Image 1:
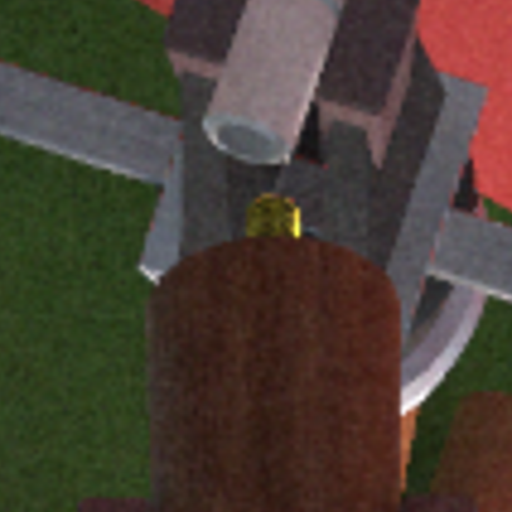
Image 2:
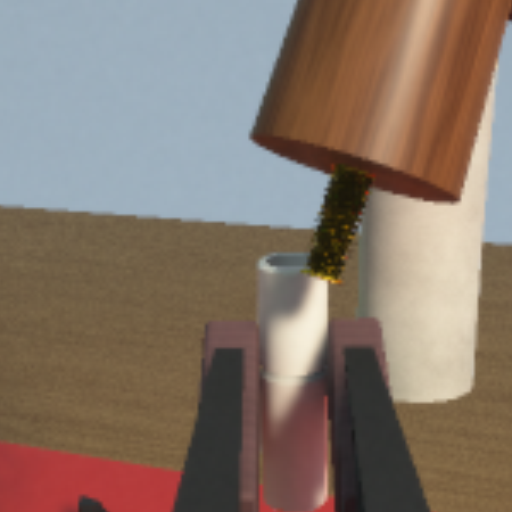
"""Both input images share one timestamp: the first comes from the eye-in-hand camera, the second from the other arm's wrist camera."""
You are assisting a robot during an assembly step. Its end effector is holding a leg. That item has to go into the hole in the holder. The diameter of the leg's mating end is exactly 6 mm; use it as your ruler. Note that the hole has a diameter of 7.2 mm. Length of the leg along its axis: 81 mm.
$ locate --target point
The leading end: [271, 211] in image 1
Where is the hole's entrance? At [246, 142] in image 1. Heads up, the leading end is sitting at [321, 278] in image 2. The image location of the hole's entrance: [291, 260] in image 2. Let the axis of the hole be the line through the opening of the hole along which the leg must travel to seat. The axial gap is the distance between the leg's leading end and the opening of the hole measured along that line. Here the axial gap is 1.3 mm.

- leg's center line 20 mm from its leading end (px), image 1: [273, 362]
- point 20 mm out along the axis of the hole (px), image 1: [183, 318]
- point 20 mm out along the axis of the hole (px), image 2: [289, 113]
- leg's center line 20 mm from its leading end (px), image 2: [368, 125]
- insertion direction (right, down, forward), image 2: [0.01, 0.91, 0.42]
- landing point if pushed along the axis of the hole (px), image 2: [321, 288]
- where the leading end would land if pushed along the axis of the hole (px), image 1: [275, 201]

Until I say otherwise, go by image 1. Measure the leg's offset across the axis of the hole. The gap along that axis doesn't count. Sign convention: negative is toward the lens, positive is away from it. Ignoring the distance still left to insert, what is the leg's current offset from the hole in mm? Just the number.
11.9

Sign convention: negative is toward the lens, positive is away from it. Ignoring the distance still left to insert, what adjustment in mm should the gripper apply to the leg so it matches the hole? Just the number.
-11.9

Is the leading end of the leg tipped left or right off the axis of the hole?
left

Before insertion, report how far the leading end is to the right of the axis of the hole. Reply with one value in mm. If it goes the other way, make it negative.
5.1

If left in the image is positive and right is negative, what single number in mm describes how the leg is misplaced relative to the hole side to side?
-5.1 mm

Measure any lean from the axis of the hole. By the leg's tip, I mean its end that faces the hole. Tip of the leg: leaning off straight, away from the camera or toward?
Away

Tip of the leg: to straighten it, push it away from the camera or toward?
Toward
